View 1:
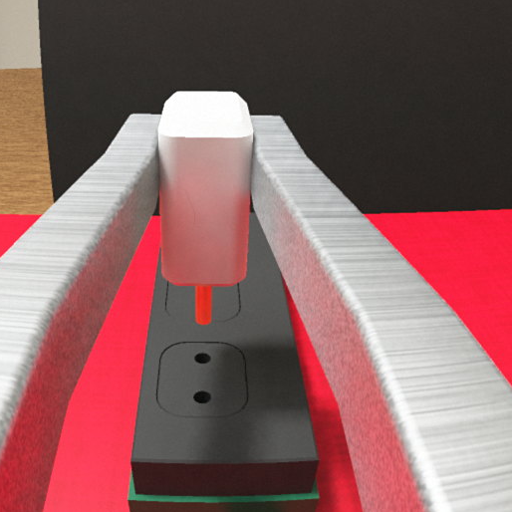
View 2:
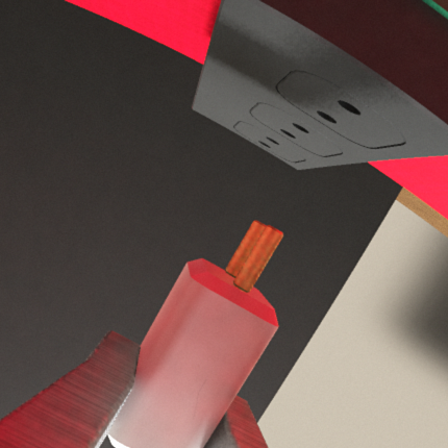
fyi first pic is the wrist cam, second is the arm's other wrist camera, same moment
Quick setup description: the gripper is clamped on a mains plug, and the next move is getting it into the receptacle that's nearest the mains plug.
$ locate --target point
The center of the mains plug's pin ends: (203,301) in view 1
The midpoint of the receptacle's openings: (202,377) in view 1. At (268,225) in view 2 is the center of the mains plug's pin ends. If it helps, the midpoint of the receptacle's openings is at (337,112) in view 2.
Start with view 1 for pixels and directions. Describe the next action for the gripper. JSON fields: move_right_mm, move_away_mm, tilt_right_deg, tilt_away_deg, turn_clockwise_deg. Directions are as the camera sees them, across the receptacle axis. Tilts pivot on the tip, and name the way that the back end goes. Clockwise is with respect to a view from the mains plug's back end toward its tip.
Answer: {"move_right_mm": -0.3, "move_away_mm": 0.1, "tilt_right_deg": 0, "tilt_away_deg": 0, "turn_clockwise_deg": 0}
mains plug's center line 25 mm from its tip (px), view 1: (204,229)
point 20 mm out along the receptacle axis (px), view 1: (202,332)
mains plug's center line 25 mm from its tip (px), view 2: (215,316)
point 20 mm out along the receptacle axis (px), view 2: (295,182)
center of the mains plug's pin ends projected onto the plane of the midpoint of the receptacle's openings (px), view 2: (336,111)
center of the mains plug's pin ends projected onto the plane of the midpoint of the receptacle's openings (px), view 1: (203,377)
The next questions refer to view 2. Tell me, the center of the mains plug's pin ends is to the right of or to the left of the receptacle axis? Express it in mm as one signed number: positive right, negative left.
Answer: -0.3
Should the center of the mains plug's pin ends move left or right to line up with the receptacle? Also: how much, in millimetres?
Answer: right, 0.3 mm
